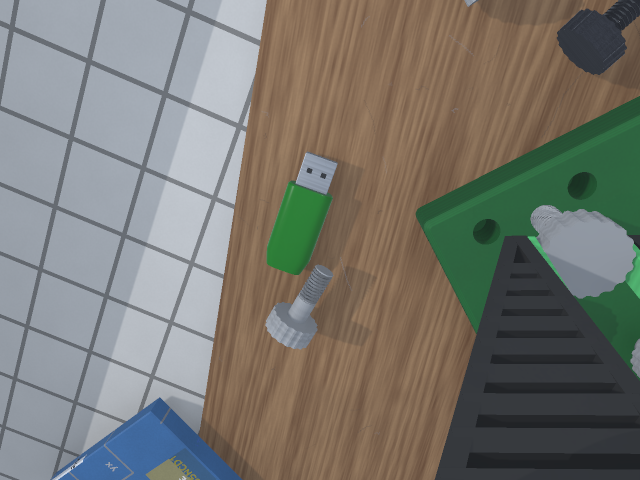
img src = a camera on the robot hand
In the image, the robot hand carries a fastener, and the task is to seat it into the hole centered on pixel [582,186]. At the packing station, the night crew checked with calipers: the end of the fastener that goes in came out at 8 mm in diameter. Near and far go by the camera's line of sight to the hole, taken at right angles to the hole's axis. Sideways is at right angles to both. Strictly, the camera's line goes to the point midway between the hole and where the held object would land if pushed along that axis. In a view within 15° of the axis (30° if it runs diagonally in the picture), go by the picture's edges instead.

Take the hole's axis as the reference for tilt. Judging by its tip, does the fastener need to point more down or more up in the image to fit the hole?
down

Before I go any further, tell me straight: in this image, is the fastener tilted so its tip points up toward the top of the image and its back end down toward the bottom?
Yes

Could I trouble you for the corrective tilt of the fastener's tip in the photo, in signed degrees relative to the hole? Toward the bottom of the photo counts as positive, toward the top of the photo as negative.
+6°

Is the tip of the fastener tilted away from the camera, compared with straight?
Yes

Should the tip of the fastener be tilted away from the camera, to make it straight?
No

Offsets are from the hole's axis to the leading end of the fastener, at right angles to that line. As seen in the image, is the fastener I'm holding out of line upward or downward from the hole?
downward

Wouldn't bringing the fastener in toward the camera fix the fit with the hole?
No
